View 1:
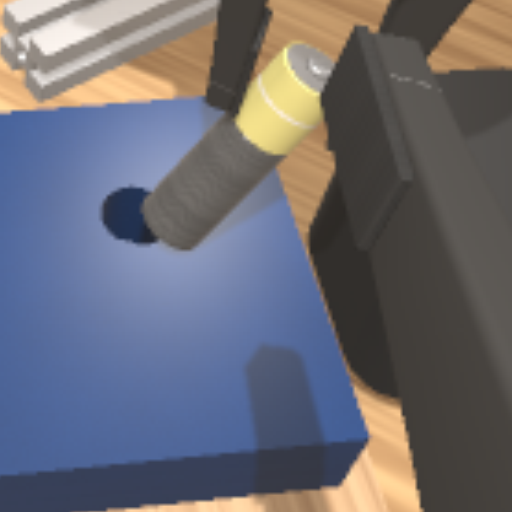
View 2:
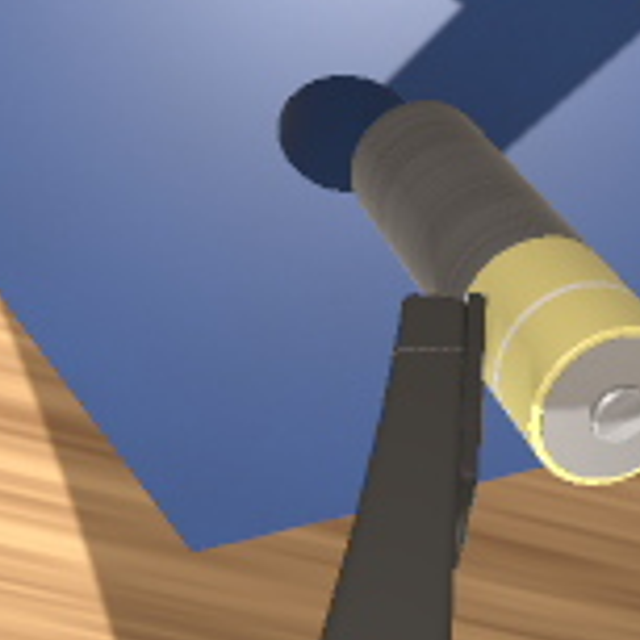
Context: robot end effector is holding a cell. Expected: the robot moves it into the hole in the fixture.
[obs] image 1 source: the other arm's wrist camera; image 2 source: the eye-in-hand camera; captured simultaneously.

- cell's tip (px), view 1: (170,222)
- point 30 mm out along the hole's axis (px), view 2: (318,326)
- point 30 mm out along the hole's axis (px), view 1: (157,131)
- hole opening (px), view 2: (348,135)
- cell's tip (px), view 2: (416,165)
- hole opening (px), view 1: (135,215)

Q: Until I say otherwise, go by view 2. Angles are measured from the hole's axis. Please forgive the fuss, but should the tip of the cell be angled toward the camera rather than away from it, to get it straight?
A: Yes
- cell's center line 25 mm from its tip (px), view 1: (239,150)
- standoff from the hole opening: 2.9 mm
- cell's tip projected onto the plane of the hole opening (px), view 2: (418,148)
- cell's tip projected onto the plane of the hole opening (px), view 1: (168,229)

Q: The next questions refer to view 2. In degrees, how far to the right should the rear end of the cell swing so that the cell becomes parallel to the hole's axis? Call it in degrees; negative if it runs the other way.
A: -20.0

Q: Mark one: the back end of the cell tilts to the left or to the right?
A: right

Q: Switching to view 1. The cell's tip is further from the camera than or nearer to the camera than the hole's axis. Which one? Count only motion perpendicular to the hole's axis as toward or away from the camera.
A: nearer

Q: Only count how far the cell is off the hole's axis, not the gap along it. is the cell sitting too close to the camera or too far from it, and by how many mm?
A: too close to the camera, 1.0 mm
